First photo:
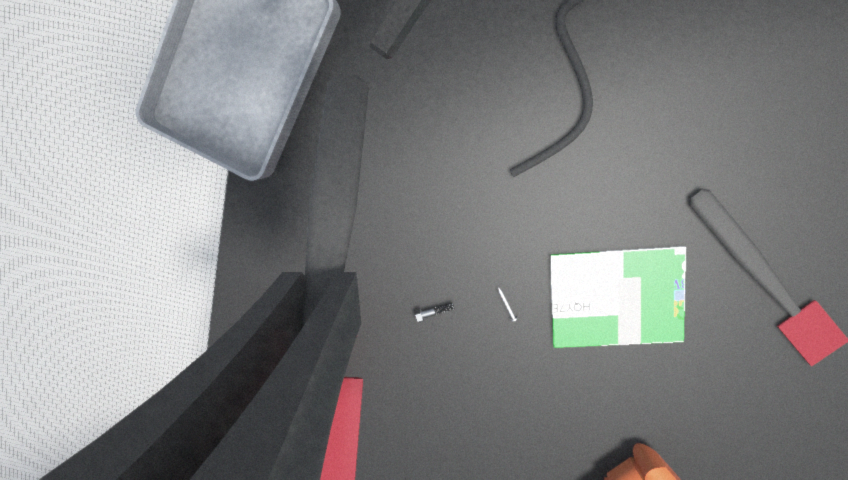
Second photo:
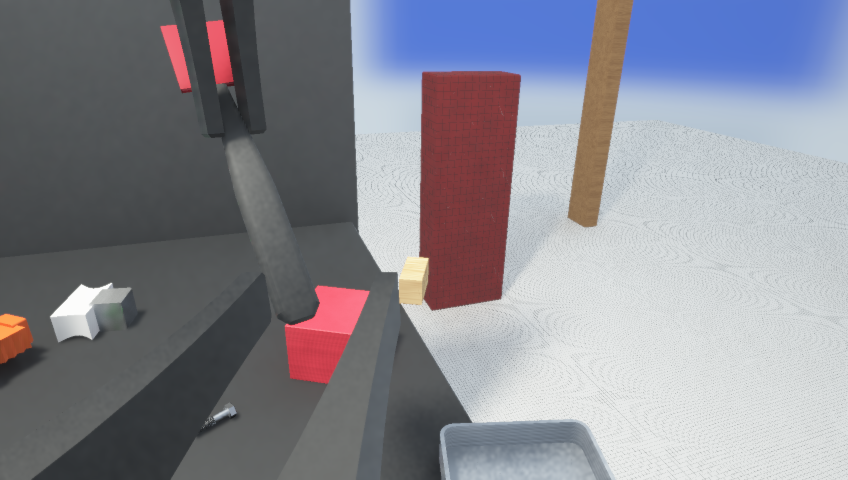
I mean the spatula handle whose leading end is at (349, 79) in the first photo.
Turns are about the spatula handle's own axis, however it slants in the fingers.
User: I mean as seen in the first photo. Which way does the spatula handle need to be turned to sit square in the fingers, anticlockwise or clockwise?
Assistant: Anticlockwise
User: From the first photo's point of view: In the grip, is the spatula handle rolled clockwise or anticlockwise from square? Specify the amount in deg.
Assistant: Clockwise, 8.3°
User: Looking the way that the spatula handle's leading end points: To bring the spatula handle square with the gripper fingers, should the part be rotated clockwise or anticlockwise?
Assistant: Anticlockwise
